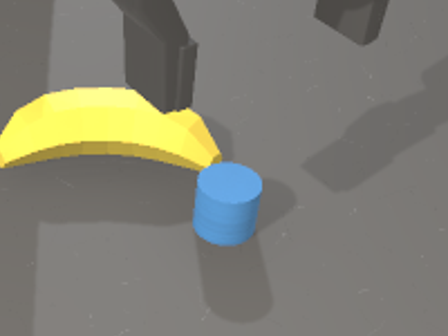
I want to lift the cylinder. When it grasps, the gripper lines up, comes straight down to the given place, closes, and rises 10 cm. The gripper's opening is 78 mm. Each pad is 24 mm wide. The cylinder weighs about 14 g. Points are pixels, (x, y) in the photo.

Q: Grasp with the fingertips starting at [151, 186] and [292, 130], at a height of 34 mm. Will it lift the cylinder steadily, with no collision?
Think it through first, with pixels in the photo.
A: Way in: clear.
Between the pads: nothing. They close 10 mm short of it.
Answer: No.
